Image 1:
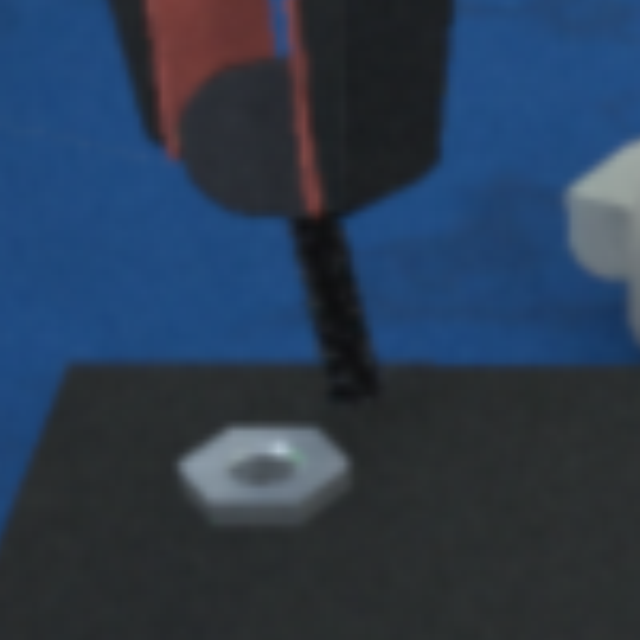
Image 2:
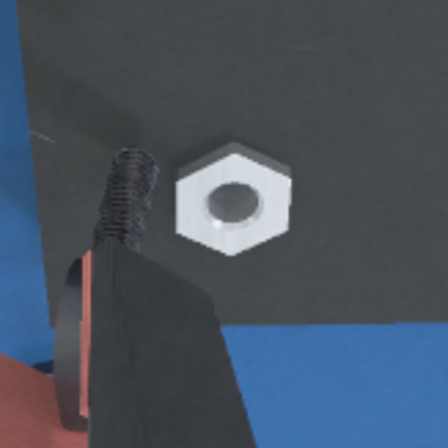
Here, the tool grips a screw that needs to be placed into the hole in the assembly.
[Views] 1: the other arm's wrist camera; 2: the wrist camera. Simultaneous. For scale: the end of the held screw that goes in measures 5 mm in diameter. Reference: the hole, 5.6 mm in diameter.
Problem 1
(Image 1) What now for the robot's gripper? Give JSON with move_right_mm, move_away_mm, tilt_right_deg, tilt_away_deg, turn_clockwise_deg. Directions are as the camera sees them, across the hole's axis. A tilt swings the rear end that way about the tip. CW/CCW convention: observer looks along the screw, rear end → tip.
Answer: {"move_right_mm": -8.1, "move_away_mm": -9.2, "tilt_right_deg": 8, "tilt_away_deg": -12, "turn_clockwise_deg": 0}
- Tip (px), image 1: (357, 397)
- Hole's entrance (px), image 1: (264, 465)
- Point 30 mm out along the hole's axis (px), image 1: (233, 142)
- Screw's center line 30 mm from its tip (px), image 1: (277, 66)
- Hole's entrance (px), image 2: (233, 206)
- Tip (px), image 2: (136, 162)
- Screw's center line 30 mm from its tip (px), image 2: (74, 401)
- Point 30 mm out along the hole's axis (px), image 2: (247, 410)
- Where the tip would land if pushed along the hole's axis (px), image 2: (136, 158)
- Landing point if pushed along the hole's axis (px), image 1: (358, 404)
